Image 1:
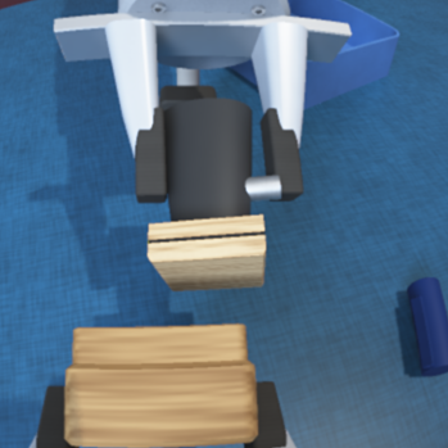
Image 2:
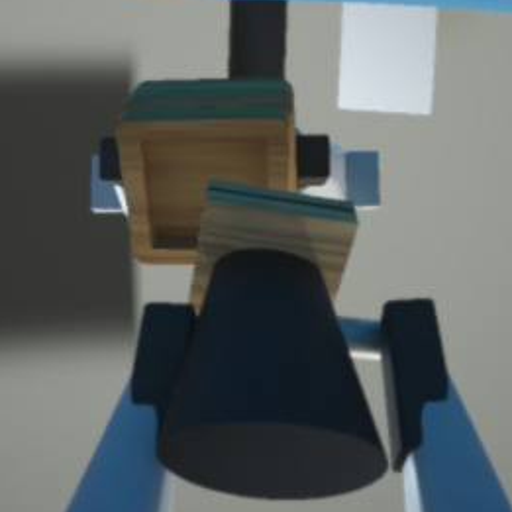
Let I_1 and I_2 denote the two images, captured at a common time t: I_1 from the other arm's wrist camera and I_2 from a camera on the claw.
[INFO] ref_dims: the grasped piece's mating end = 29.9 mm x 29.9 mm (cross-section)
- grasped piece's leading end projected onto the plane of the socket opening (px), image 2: [269, 207]
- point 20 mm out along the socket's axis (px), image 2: [195, 243]
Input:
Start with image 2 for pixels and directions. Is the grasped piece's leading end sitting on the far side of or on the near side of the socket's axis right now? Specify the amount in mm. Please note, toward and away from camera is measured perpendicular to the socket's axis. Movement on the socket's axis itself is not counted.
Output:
0.2 mm to the far side
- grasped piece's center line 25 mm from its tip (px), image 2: [270, 321]
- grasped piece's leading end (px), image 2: [267, 246]
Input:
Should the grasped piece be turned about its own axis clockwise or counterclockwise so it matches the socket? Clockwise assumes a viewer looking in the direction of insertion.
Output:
counterclockwise
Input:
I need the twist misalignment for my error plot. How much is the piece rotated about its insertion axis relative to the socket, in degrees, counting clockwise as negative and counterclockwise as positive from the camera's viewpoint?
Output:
-12.7°
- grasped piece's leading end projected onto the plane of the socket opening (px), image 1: [216, 336]
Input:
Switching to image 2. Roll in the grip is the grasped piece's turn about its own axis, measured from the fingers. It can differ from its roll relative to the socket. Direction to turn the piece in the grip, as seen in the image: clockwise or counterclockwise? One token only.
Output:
counterclockwise
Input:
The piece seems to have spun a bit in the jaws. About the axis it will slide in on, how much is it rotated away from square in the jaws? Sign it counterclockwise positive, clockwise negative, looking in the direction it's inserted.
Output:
-12.7°
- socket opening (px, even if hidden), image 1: [159, 339]
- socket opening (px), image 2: [205, 197]
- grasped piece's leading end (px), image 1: [212, 275]
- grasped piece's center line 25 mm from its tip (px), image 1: [209, 197]
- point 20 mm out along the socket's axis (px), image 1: [158, 271]
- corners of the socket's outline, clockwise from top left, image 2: [137, 141], [266, 139], [270, 249], [151, 249]
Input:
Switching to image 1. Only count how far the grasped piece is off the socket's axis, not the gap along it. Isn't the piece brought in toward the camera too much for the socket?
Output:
Yes
